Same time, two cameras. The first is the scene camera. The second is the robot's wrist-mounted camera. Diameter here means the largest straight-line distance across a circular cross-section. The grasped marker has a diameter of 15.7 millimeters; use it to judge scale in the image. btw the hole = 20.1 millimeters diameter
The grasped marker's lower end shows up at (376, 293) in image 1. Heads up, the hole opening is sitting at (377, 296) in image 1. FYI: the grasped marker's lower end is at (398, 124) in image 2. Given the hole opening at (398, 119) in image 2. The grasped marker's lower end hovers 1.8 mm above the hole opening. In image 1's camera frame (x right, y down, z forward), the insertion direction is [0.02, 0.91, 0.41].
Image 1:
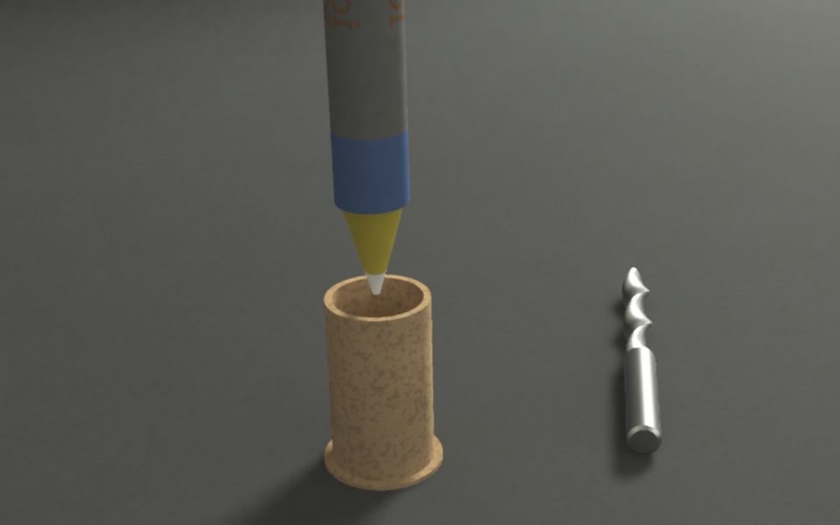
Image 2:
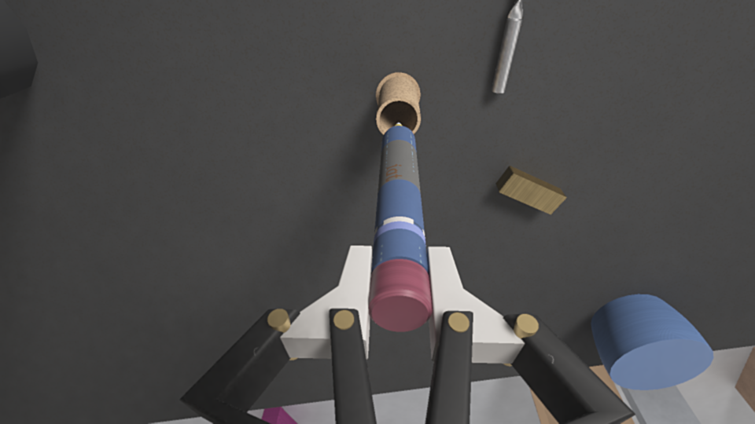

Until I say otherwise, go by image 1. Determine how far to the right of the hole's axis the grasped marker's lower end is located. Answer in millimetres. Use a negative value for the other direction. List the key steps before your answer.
Leading end at (376, 293), hole at (377, 296)
Gap along the axis ≈ 1.8 mm
Pushed straight in, it lands at (376, 300)
Its miss has a component of 1.2 px to the left
Scale that way ≈ 4.63 px/mm
Offset = 1.2 / 4.63 = 0.3 mm
So: -0.3
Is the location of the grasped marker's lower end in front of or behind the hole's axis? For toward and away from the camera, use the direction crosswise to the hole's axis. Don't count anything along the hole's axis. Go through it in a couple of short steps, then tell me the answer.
Image 1: leading end at (376, 293), hole at (377, 296)
Image 2: leading end at (398, 124), hole at (398, 119)
Let g be the gap along the axis, d the offset away from image 1's camera, and s the offset to the right in image 1
s ≈ -0.3 mm
In image 1 it looks 0.8 mm out along the axis: 0.9 g + 0.43 d = 0.8
In image 2 it looks 2.4 mm out along the axis: 0.36 g - 0.93 d - 0.09 s = 2.4
Solving: g = 1.8 mm, d = -1.9 mm
So: In front
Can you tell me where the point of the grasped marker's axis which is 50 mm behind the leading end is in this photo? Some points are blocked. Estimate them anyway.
(366, 65)
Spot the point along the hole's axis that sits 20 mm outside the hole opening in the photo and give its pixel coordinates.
(374, 211)
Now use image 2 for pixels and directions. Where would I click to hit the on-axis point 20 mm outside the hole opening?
(398, 135)
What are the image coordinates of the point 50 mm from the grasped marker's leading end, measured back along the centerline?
(398, 170)
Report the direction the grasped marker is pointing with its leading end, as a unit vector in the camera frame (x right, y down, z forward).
[0.05, -0.58, 0.81]
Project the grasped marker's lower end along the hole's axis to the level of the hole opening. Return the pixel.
(398, 123)
